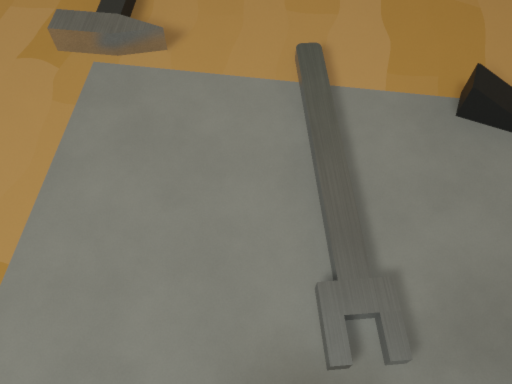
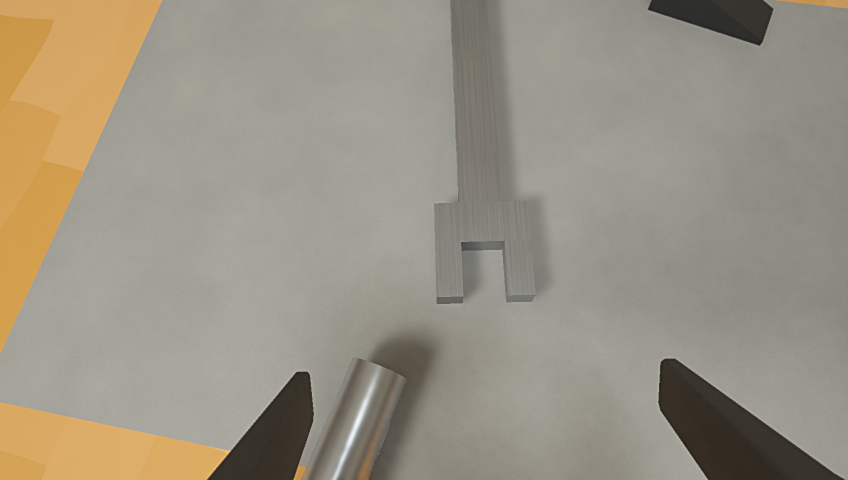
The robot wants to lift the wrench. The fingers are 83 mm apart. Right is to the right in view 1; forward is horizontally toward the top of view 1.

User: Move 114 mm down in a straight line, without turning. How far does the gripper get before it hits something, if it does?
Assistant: About 74 mm
